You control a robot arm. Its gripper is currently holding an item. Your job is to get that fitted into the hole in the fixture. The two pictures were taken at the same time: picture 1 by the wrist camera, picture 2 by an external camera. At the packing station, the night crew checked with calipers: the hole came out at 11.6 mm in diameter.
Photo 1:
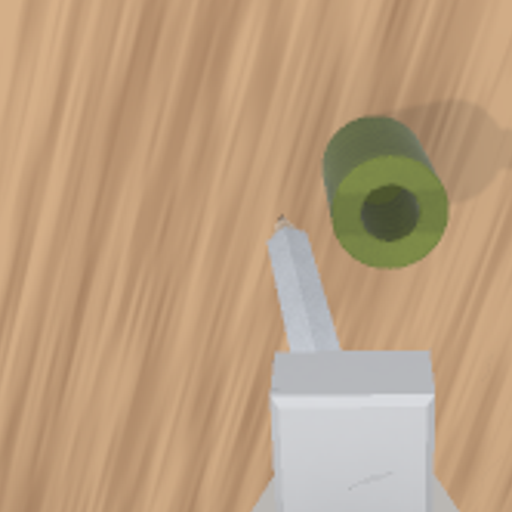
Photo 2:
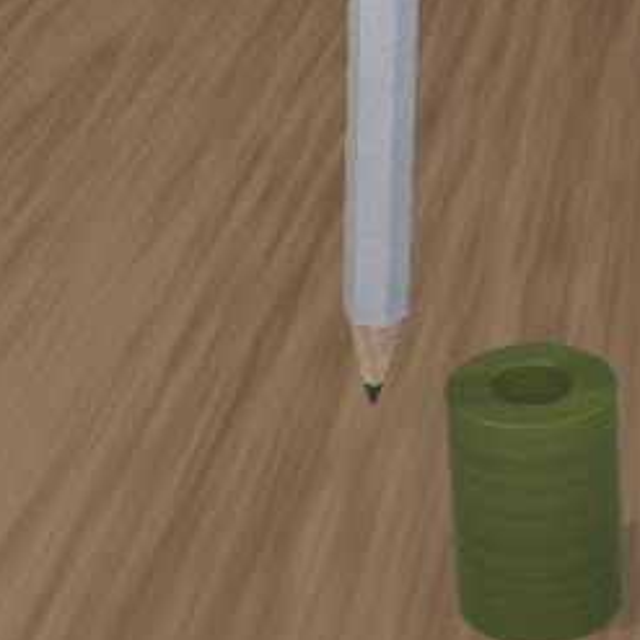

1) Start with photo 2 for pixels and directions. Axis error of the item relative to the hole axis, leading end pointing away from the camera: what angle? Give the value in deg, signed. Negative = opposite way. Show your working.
If it were straight, the item would be seen about 61° from end-on
It's seen about 57° from end-on
Its tail end leans 61 - 57 = 4° towards the camera, so its leading end points away from the camera
Answer: 4
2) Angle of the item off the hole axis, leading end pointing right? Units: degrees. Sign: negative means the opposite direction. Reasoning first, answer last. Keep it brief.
Leading end at (373, 402)
50 mm back along its center line: (381, 61)
If it were straight, that would be at (348, 51)
The difference has a component of 33.4 px right
At about 8.01 px/mm, that's 33.4 / 8.01 = 4.2 mm
Its tail end leans asin(4.2 / 50) = 5° that way, so its leading end points left
Answer: -5
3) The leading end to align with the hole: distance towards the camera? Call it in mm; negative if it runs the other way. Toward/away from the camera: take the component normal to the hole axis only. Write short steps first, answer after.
Photo 2: leading end at (373, 402), hole at (531, 382)
Photo 1: leading end at (281, 217), hole at (390, 214)
Let g be the gap along the axis, d the offset away from photo 2's camera, and s the offset to the right in photo 2
s ≈ -21.2 mm
In photo 2 it looks -1.7 mm out along the axis: 0.88 g + 0.48 d + 0.02 s = -1.7
In photo 1 it looks -6.5 mm out along the axis: 0.33 g - 0.84 d + 0.43 s = -6.5
Solving: g = 0.2 mm, d = -3.0 mm
Answer: -3.0
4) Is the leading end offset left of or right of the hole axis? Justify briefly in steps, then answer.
Leading end at (373, 402), hole at (531, 382)
Gap along the axis ≈ 0.2 mm
Pushed straight in, it lands at (373, 404)
Its miss has a component of 158.8 px left
Scale that way ≈ 7.49 px/mm
Offset = 158.8 / 7.49 = 21.2 mm
Answer: left
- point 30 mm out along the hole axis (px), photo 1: (410, 269)
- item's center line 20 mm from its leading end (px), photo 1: (292, 261)
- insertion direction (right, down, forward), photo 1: [-0.08, -0.36, 0.93]
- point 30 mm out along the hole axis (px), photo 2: (521, 178)
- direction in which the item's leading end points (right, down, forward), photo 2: [-0.05, 0.92, 0.38]
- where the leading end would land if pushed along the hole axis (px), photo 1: (281, 217)
